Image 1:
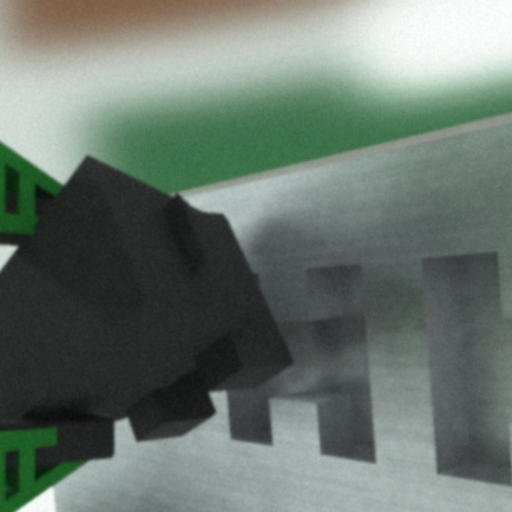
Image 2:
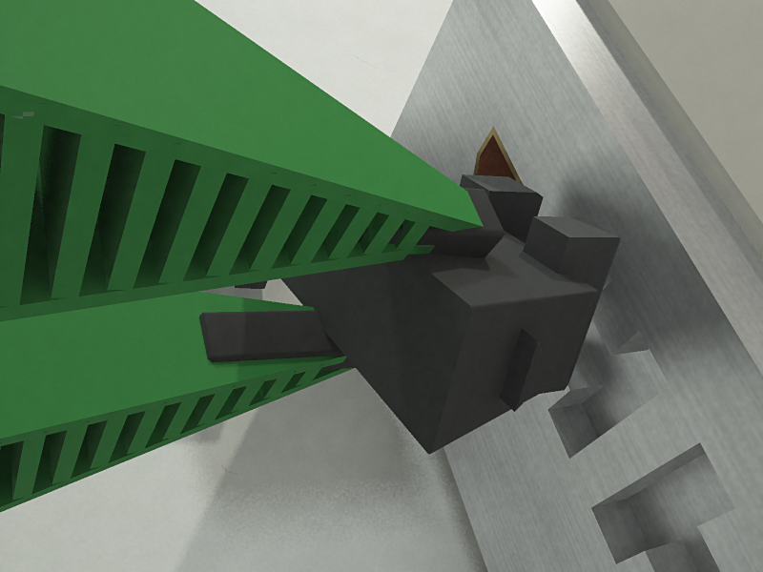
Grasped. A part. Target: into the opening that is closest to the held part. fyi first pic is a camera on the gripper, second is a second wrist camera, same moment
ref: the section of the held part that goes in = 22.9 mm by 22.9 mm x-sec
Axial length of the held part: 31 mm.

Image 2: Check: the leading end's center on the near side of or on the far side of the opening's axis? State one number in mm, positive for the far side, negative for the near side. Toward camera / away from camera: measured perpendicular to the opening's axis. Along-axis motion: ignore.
0.0

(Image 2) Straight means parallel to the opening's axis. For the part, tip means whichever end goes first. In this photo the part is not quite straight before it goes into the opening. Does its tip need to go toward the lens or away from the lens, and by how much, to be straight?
Toward the lens, 5.6°

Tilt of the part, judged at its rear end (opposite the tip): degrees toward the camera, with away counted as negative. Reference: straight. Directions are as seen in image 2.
5.6°

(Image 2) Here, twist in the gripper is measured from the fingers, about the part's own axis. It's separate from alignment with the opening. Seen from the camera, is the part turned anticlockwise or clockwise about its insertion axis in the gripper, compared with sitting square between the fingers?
Anticlockwise

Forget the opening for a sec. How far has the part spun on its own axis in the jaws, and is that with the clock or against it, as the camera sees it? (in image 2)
29.4 degrees against the clock

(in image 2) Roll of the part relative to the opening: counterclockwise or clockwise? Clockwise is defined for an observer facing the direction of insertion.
counterclockwise

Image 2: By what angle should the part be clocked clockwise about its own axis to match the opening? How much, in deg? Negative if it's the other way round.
29.3

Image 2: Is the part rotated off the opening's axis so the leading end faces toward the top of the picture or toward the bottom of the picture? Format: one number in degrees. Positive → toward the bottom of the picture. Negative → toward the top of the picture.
1.3

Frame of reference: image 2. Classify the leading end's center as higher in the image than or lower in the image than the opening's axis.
higher

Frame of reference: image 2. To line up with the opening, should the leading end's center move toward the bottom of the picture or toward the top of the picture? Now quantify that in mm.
10.8 mm down

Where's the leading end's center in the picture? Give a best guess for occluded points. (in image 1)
(208, 328)

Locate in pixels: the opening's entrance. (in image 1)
(288, 361)

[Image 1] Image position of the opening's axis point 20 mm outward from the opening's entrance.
(174, 384)

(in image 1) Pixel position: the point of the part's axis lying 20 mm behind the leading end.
(93, 332)

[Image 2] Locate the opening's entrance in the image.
(577, 349)

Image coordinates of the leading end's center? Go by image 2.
(541, 279)

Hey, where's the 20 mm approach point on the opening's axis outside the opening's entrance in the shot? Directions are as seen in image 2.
(461, 365)

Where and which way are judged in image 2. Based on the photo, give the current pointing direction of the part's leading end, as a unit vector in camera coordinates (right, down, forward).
[0.86, -0.04, 0.51]

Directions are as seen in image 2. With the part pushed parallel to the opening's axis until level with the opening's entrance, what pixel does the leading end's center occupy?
(568, 276)

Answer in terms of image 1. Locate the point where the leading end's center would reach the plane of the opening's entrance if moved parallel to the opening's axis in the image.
(233, 324)

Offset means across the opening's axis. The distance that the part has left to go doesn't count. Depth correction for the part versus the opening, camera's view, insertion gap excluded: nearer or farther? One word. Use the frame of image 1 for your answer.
nearer

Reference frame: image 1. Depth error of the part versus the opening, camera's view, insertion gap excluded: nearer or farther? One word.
farther
